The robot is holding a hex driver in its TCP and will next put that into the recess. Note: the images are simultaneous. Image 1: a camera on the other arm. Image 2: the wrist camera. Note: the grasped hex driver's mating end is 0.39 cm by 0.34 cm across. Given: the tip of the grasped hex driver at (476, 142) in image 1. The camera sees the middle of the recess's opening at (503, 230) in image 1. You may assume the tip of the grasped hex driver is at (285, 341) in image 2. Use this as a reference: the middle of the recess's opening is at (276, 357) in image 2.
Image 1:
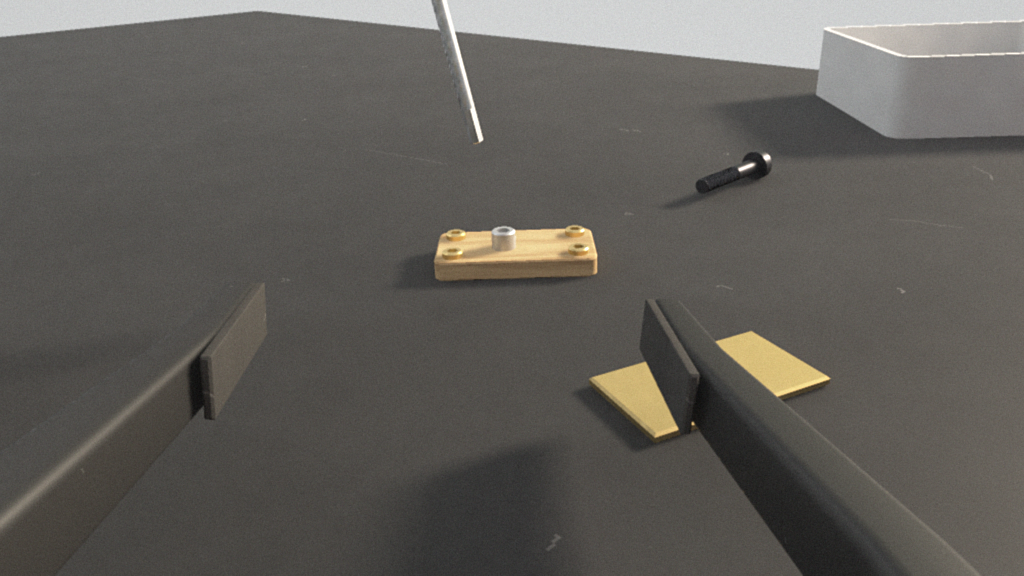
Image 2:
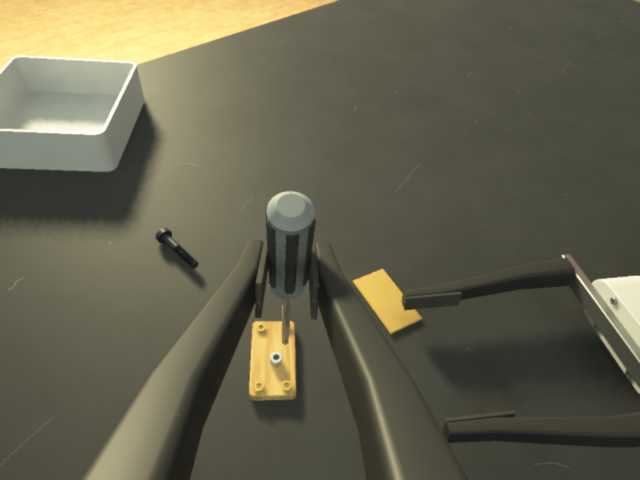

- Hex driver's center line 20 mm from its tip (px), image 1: (458, 74)
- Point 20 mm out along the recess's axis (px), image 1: (500, 167)
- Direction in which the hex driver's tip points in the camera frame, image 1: [0.24, 0.89, 0.39]
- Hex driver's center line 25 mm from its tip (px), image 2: (285, 325)
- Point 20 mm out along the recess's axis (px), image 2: (276, 339)
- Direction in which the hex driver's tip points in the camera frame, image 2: [-0.08, 0.50, 0.86]
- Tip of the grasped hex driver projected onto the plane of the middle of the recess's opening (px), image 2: (284, 367)
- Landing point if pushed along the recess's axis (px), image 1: (482, 236)
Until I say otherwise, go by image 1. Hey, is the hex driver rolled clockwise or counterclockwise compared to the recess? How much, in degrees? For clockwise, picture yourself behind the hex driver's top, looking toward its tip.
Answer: Hard to tell from this view: probably between 30° clockwise and 5° counterclockwise. I'd look again from closer, or from another side.
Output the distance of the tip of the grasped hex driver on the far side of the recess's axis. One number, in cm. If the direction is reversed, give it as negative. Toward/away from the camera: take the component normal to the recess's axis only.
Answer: -0.44
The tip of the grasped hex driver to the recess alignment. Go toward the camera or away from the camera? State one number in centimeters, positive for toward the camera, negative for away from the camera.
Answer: -0.44
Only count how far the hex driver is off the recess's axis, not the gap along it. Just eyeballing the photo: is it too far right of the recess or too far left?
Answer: It's too far left.
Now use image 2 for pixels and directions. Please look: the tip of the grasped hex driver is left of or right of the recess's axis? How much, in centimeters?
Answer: Right, 0.48 cm
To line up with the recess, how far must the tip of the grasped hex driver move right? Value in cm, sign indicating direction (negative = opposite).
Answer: -0.48
